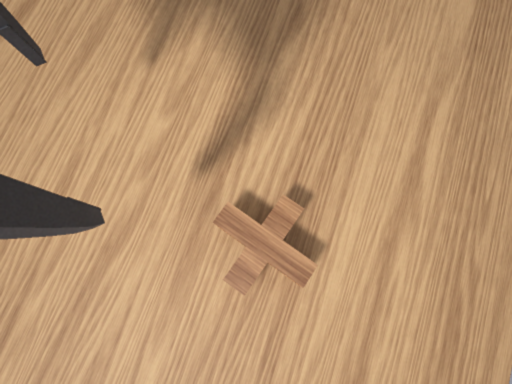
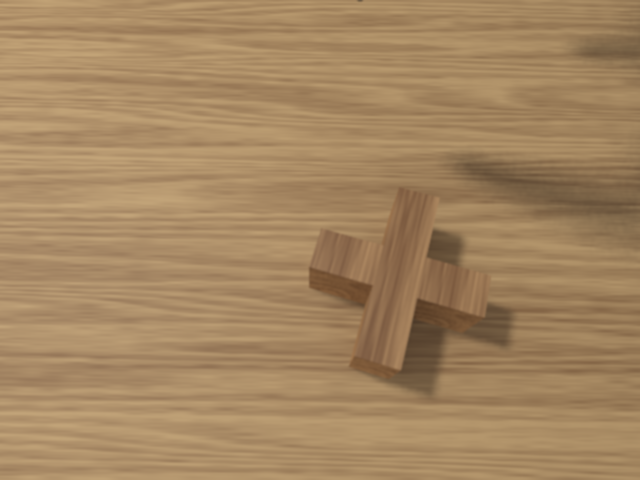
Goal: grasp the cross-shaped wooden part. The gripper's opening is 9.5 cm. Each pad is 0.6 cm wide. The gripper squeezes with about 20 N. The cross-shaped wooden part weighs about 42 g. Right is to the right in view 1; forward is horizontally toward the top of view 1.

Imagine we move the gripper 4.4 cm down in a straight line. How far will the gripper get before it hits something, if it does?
All the way
